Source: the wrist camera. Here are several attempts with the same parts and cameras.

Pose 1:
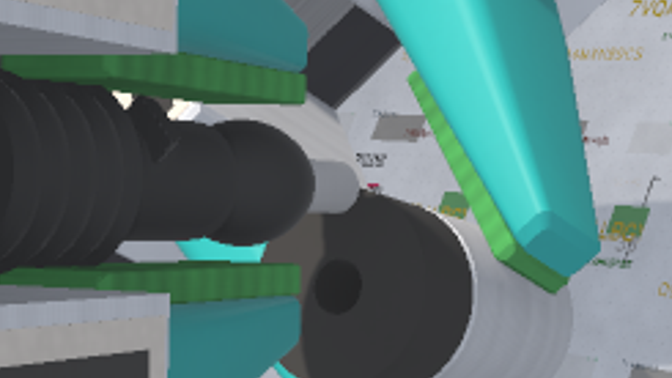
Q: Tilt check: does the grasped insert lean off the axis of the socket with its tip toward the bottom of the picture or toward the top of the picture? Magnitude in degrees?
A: 8° up
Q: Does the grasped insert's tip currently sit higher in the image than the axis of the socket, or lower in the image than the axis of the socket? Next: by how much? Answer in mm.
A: 6.8 mm higher
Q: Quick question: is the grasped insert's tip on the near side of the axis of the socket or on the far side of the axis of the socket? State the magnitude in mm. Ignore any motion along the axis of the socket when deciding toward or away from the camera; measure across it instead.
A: 1.9 mm to the far side

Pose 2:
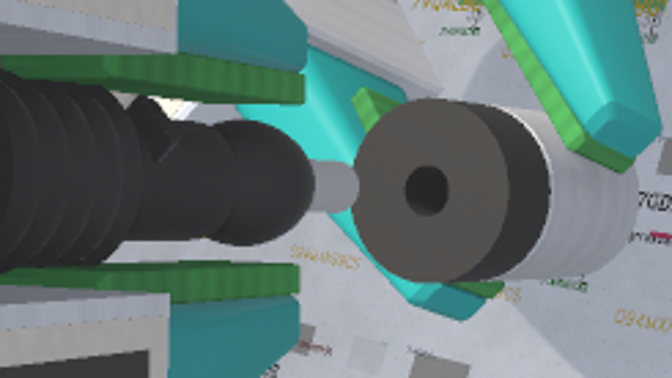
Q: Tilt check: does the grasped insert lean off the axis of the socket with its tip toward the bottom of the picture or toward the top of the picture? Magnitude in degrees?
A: 0°
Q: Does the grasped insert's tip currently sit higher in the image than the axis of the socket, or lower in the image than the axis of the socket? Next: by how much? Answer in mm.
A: 0.0 mm
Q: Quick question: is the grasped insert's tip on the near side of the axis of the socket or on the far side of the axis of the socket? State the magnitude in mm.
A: 0.0 mm
